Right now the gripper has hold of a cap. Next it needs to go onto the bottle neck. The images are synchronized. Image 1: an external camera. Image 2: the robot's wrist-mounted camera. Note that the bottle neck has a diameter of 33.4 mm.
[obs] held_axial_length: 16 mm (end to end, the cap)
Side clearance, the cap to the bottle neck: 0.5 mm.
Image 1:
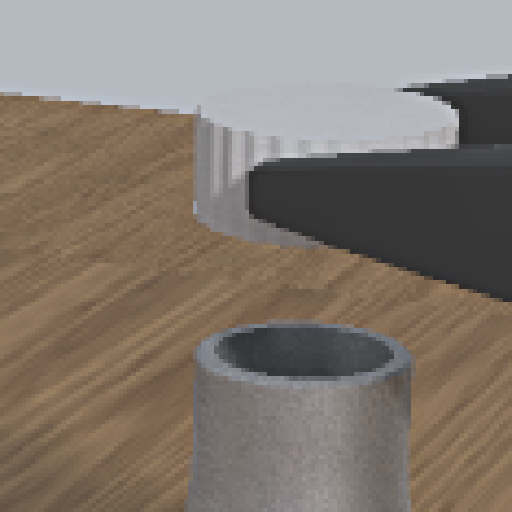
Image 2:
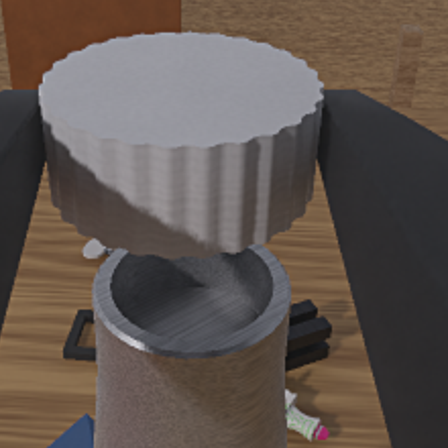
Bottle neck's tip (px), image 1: [303, 351]
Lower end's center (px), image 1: [323, 214]
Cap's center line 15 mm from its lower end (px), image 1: [326, 116]
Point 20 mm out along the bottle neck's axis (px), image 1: [308, 224]
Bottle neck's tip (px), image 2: [192, 280]
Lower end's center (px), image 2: [182, 177]
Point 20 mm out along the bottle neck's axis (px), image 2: [193, 179]
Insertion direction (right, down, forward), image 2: [-0.02, 0.88, 0.47]
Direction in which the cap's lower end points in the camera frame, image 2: [-0.02, 0.88, 0.47]
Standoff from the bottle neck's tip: 2.21 cm
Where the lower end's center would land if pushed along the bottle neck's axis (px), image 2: [182, 291]
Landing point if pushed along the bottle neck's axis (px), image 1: [318, 356]

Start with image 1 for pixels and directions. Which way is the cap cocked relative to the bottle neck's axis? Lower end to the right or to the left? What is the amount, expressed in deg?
0 degrees

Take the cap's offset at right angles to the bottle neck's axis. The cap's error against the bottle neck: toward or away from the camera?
Toward

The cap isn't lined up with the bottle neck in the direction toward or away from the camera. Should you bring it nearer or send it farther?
Farther

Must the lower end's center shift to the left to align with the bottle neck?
Yes
